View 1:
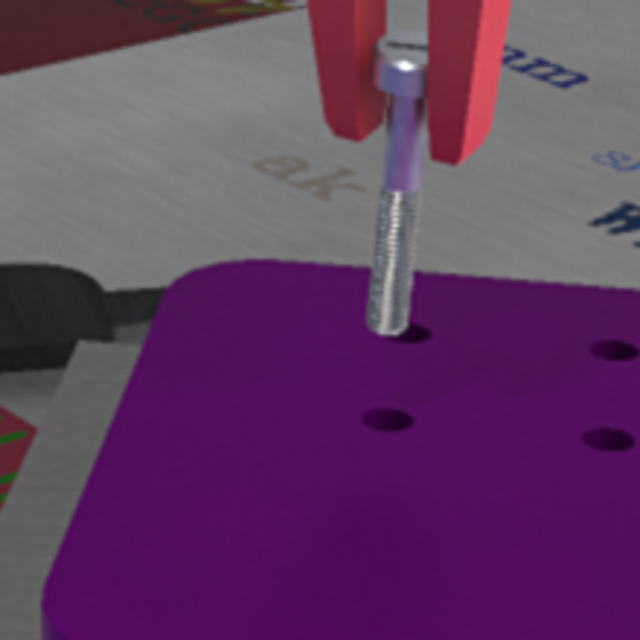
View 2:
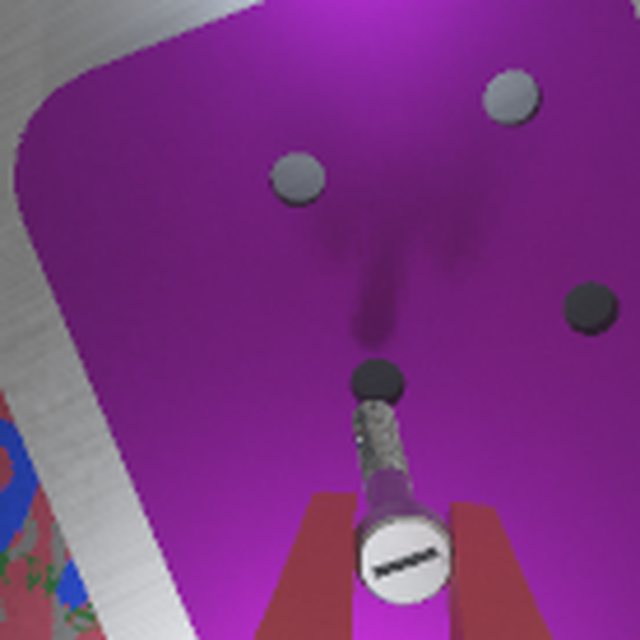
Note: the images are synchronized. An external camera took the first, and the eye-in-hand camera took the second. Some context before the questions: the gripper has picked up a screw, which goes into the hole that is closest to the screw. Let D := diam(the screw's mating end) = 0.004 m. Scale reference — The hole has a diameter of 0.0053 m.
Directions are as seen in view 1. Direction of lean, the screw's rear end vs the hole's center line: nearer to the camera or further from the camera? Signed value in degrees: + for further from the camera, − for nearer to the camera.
-8
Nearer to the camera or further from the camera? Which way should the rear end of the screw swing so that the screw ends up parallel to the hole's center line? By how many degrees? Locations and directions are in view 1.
8 degrees further
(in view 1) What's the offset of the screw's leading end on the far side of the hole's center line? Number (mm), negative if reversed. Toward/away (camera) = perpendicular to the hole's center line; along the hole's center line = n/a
-0.3
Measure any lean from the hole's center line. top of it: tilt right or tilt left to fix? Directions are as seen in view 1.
left
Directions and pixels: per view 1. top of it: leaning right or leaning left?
right
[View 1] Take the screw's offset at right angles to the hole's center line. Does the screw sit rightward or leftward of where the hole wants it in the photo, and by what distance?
Leftward, 0.7 mm
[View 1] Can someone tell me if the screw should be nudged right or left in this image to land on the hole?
It should be nudged right.
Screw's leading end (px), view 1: [386, 325]
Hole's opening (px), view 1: [387, 420]
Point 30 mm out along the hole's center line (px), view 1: [408, 125]
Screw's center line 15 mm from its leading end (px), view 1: [400, 185]
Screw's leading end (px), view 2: [372, 418]
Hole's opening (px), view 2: [377, 384]
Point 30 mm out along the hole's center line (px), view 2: [380, 480]
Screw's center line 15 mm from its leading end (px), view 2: [388, 486]
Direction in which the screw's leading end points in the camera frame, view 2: [0.02, -0.28, 0.96]
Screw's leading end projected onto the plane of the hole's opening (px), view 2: [372, 390]
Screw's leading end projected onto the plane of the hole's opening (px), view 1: [380, 420]
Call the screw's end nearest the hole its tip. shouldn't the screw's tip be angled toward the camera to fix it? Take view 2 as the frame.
no
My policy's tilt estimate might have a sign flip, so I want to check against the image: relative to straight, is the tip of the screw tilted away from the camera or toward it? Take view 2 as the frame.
The tip is tilted toward the camera.
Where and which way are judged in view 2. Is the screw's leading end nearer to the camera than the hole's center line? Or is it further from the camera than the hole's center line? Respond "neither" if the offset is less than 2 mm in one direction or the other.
neither
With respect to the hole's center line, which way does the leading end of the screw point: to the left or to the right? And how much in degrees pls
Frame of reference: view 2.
4 degrees left
